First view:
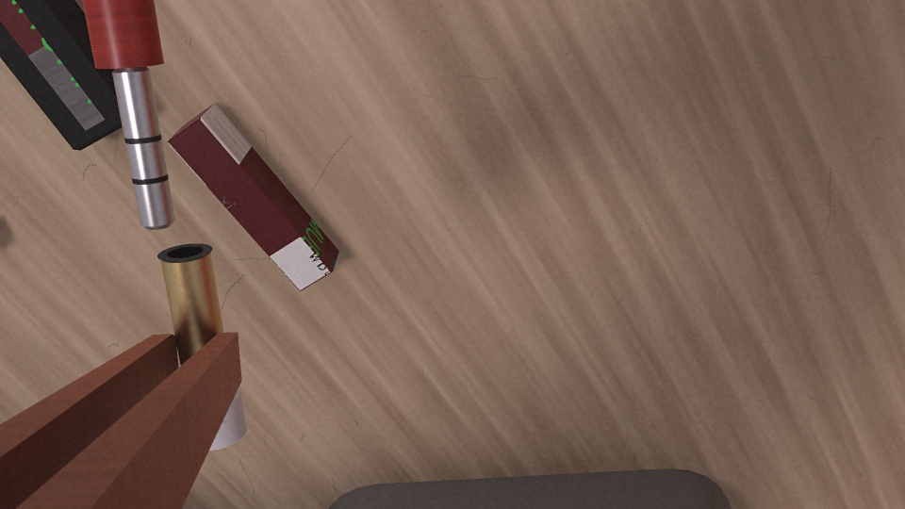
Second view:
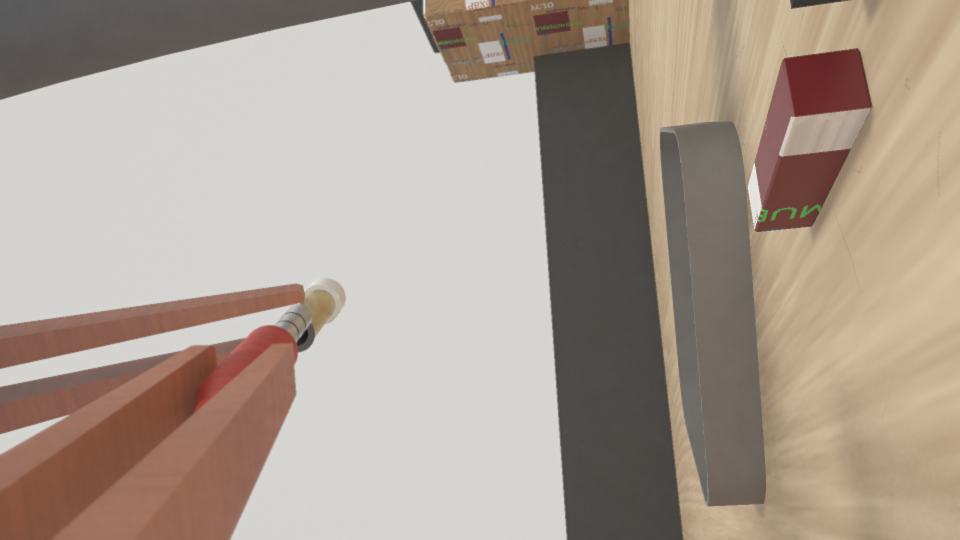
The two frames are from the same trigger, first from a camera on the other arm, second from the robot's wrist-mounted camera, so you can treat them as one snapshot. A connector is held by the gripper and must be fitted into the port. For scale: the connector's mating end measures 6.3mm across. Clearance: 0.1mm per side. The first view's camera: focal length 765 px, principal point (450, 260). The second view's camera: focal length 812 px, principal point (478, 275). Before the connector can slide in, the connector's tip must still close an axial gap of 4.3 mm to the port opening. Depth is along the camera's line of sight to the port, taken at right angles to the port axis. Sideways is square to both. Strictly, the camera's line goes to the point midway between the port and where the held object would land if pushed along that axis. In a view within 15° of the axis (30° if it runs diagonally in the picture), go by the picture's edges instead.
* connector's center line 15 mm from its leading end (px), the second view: (286, 332)
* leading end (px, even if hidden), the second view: (300, 315)

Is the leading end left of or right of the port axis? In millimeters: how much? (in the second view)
right, 2.4 mm

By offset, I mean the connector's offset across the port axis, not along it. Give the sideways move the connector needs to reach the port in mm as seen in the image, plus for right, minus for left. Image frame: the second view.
-2.4 mm
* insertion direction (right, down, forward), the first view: [0.04, 0.94, 0.35]
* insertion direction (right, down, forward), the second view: [0.01, -0.20, 0.98]
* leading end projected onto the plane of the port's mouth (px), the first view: (162, 247)
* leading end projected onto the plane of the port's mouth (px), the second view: (304, 311)
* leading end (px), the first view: (158, 226)
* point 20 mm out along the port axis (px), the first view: (166, 147)
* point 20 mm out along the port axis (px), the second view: (275, 357)
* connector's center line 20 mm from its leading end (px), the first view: (140, 121)
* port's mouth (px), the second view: (295, 333)

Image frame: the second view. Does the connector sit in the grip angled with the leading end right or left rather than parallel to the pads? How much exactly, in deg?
left, 2 deg
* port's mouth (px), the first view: (185, 252)

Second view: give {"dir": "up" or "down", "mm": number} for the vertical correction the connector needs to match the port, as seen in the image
{"dir": "down", "mm": 5.9}

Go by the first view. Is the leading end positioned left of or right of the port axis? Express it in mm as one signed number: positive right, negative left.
-3.8

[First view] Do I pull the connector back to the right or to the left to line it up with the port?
right
